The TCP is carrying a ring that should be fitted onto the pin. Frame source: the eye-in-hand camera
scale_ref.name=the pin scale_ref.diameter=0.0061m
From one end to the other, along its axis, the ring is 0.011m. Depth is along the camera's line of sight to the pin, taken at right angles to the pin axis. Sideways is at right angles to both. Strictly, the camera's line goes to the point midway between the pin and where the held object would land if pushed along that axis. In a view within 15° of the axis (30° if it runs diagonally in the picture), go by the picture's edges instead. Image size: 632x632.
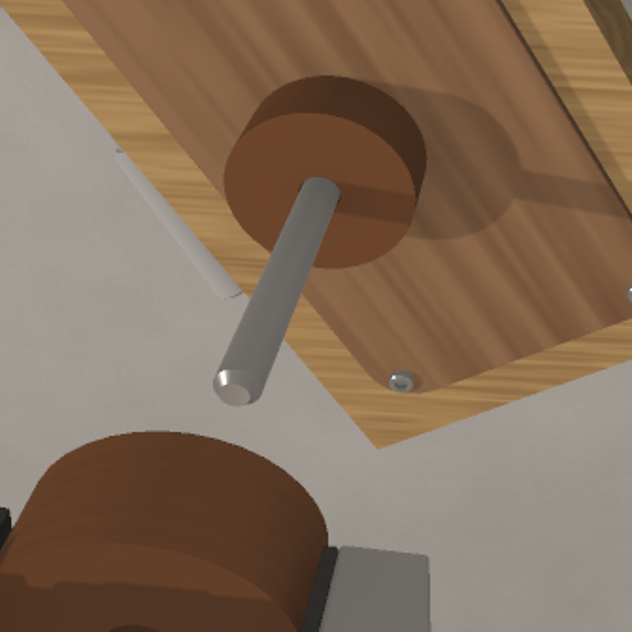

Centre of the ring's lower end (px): (182, 529)
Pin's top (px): (234, 395)
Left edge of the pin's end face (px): (218, 390)
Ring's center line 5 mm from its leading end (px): (163, 578)
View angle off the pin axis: 53°

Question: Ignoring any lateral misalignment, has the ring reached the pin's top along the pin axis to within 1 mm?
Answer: No
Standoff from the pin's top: 16.2 mm
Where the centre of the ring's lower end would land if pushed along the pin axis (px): (237, 398)

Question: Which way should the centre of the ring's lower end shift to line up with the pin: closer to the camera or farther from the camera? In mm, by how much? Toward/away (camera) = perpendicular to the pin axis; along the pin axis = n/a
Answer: 0.3 mm closer

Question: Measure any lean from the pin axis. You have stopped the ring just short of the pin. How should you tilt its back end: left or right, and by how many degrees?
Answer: Left, 2°

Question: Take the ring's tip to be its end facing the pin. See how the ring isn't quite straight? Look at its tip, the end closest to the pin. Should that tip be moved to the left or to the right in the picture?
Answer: Right
